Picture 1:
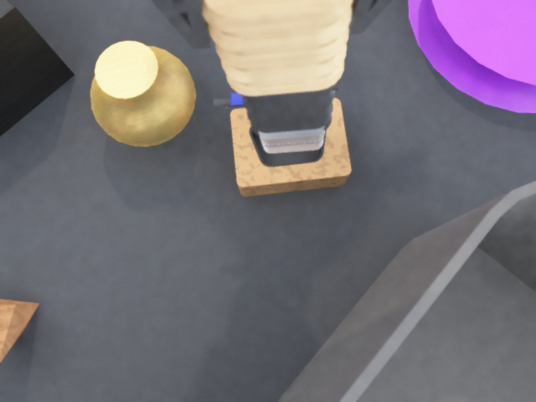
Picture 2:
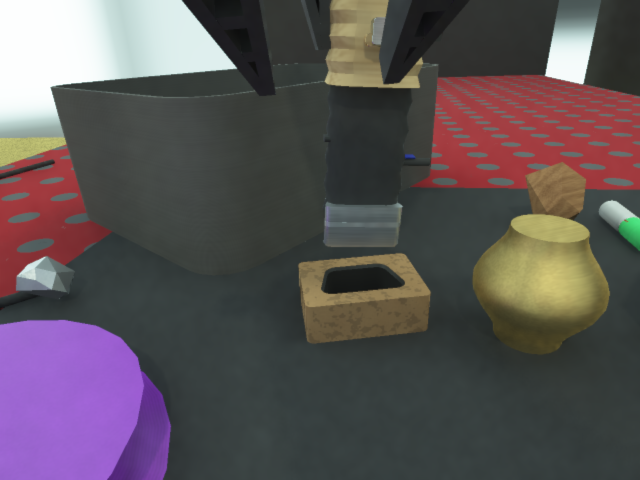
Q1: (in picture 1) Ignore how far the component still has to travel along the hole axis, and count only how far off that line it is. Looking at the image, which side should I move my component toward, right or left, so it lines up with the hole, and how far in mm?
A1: Left, 0.7 mm
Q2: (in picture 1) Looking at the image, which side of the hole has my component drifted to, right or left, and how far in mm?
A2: Right, 0.7 mm
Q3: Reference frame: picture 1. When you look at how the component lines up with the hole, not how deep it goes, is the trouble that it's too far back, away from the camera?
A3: No
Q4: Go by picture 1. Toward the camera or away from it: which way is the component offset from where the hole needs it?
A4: Toward
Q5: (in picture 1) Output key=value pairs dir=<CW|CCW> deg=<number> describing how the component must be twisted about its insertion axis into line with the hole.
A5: dir=CCW deg=3
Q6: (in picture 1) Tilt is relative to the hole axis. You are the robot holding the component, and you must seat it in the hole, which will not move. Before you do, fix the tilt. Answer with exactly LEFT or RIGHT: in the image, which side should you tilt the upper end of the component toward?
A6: RIGHT
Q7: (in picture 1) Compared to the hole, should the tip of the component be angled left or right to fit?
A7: Left.
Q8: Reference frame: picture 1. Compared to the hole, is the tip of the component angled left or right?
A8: Right.
